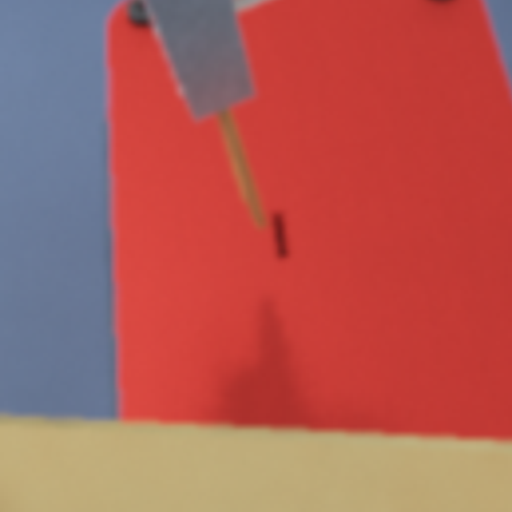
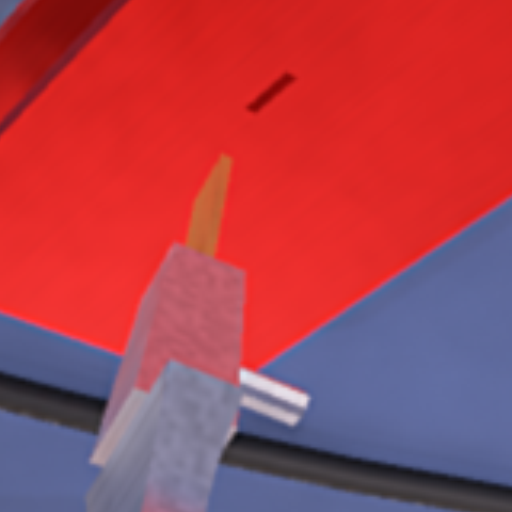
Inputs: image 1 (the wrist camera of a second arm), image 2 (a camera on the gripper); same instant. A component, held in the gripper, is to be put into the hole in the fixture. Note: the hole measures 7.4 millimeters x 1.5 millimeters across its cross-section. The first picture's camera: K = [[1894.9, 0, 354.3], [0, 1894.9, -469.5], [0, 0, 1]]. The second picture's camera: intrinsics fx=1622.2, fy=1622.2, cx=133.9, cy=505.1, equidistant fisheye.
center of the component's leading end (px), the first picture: (255, 211)
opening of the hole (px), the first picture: (280, 235)
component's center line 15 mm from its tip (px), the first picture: (220, 102)
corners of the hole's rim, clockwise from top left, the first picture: (270, 212), (283, 211), (290, 258), (277, 259)
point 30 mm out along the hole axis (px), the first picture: (277, 35)
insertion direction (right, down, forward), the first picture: [0.00, 0.90, 0.43]
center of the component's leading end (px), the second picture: (213, 178)
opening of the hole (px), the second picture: (270, 93)
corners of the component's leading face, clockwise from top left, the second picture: (222, 152), (232, 157), (204, 204), (195, 200)
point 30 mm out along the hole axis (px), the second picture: (271, 337)
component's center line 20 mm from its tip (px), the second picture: (188, 309)
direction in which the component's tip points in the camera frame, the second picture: [0.15, -0.75, 0.64]
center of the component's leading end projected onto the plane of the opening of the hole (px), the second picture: (214, 107)
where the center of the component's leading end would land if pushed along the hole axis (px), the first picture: (256, 273)
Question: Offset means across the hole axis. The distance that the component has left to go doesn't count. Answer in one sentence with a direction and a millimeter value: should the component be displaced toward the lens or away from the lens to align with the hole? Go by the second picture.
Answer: It should be displaced 2.5 mm toward the lens.
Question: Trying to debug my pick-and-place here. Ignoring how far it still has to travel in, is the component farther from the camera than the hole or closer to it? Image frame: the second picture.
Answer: Farther
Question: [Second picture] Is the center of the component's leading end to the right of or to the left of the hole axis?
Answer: left
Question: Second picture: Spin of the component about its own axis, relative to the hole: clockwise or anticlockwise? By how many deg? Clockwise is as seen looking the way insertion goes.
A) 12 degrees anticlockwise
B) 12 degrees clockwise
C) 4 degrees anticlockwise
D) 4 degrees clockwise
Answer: A
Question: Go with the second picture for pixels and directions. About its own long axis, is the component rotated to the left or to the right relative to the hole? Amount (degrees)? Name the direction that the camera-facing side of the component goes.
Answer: 12 degrees left
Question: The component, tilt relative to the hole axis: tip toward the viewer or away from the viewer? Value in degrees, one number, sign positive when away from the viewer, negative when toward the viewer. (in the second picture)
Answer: 15
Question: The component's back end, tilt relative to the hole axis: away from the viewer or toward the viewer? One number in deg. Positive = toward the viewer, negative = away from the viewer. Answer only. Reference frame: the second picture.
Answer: 15
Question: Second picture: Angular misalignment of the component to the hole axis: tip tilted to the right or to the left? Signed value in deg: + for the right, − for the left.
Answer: 6
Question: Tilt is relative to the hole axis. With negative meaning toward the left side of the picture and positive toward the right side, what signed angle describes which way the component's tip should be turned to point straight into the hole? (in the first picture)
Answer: -14°
